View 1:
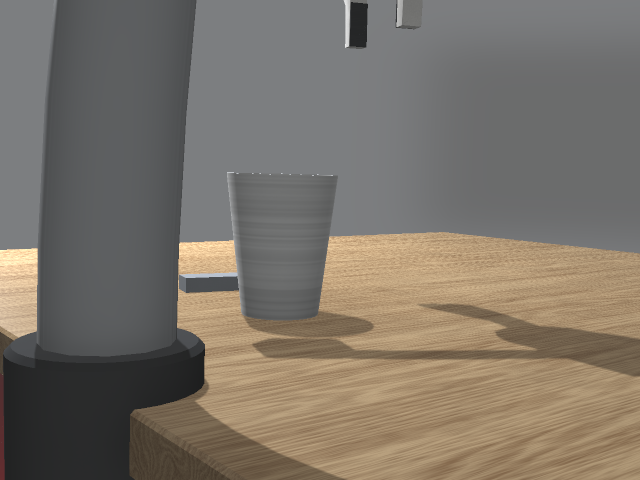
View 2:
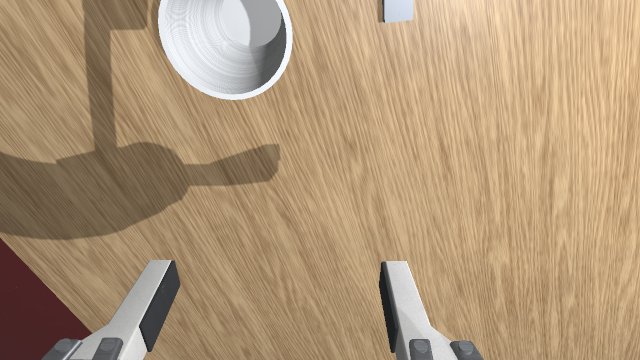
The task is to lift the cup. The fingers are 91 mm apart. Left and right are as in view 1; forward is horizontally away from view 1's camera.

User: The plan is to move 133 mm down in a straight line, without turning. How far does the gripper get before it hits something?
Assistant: All the way
